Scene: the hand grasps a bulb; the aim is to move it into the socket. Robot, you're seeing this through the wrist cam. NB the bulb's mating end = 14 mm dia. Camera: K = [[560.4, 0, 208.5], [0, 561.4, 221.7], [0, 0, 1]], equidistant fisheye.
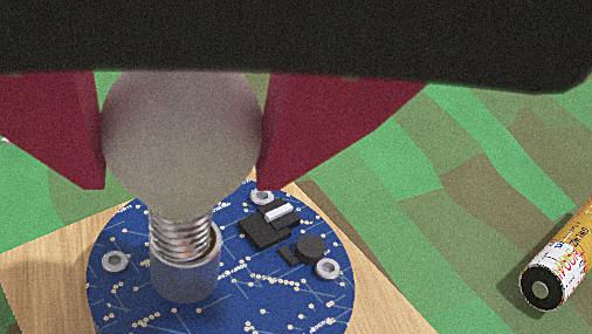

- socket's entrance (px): [185, 237]
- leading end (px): [180, 239]
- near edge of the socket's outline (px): [185, 262]
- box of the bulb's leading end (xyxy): [150, 217, 209, 262]
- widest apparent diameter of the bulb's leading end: 59 px
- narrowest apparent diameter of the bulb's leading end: 46 px
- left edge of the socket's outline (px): [153, 236]
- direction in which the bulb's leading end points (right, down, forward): [-0.04, 0.66, 0.75]
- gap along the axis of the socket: 3.8 mm
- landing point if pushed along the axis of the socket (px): [180, 249]
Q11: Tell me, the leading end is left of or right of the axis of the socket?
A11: left
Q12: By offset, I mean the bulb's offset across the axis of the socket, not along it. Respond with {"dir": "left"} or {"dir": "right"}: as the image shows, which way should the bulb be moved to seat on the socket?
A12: {"dir": "right"}
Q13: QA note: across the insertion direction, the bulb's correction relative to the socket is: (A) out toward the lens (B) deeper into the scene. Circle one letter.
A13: B
